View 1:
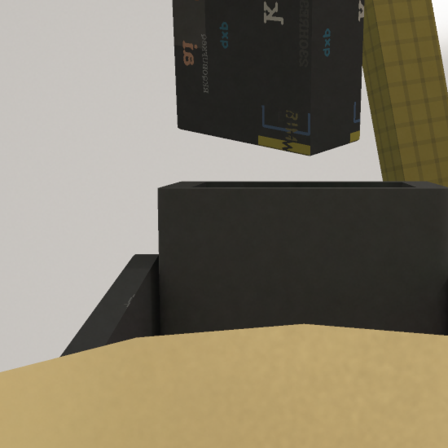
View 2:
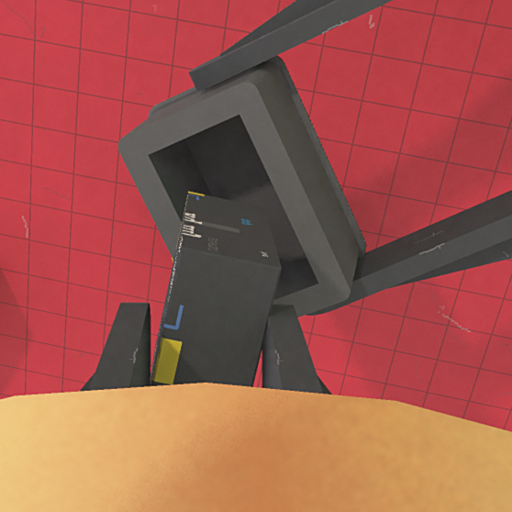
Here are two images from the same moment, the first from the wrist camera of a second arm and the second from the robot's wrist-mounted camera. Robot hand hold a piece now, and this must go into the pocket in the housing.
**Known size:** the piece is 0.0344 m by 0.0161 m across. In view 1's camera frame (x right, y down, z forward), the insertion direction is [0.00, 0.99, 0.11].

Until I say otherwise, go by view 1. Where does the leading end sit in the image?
(266, 134)
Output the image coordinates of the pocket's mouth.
(304, 184)
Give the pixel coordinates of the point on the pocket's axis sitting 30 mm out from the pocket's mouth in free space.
(304, 26)
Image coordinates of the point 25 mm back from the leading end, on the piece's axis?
(265, 6)
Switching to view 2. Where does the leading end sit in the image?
(208, 277)
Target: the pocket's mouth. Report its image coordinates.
(233, 219)
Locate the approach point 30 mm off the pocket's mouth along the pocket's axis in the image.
(202, 267)
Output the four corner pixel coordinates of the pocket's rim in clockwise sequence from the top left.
(147, 154), (239, 114), (319, 283), (228, 317)
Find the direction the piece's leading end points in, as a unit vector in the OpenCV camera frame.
[0.00, -0.22, 0.98]
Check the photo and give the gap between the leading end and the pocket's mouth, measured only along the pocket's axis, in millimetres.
9.6 mm
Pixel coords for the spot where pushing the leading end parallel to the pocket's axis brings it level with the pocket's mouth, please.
(218, 261)
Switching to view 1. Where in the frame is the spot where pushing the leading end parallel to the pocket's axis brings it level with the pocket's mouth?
(266, 182)
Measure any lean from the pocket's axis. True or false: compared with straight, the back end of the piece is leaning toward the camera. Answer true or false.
true
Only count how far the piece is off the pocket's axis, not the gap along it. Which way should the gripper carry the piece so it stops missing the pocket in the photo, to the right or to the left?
It should carry it to the right.
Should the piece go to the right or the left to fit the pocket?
It should go to the right.
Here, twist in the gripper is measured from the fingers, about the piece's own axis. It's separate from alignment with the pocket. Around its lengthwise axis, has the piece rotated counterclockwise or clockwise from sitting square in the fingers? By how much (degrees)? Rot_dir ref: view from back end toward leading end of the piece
Clockwise, 11°
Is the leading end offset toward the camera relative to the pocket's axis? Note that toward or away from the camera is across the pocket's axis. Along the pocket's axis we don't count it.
No
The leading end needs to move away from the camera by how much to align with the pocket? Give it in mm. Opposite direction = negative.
-7.6
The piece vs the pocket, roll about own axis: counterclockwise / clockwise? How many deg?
Clockwise, 38°
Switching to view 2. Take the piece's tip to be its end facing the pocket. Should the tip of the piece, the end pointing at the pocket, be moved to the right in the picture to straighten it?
Yes
